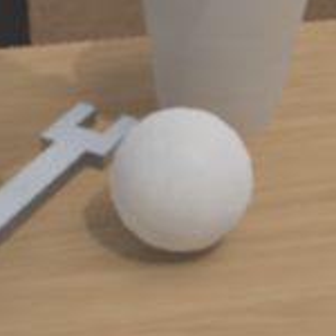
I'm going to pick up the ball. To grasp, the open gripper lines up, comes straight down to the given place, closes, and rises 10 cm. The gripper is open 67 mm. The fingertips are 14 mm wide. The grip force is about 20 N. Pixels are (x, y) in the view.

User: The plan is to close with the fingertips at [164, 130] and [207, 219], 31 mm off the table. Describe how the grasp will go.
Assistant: It's held firmly, and lifts cleanly.
